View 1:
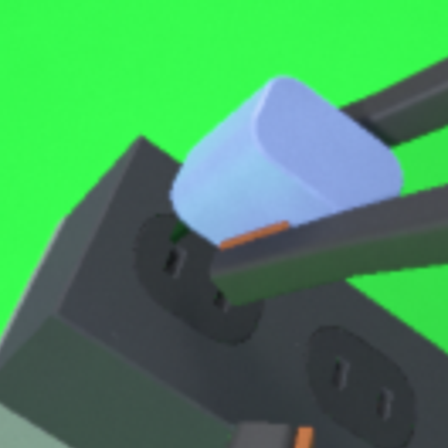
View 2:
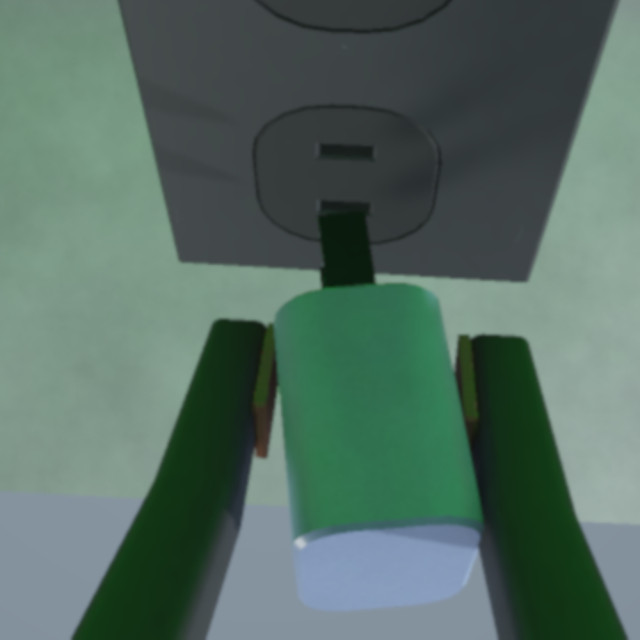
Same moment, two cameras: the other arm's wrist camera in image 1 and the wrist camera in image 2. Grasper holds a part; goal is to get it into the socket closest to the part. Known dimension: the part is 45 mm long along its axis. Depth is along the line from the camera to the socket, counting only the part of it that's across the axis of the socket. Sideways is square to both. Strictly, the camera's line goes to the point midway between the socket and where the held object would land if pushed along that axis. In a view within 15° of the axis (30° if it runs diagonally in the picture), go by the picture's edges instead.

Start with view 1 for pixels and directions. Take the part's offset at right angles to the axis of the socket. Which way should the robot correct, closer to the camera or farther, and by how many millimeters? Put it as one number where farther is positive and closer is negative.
+1.3 mm

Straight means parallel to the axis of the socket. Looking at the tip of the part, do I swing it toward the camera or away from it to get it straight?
Toward

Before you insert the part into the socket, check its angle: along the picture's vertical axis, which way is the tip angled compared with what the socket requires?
Up

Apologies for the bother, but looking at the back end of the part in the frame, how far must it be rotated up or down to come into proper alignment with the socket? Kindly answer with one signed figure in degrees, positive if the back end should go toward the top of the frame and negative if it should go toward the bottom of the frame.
+4°

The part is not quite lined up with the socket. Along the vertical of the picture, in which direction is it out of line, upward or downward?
Upward

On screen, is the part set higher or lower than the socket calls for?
higher

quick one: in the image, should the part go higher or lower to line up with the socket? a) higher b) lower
b
